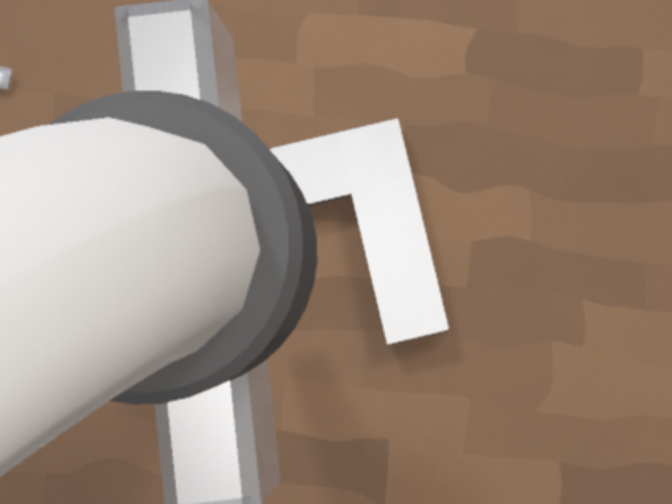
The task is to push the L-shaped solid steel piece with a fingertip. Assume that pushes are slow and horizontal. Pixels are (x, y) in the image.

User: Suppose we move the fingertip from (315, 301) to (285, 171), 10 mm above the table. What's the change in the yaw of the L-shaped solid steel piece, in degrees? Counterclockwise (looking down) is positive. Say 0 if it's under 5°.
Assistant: -22
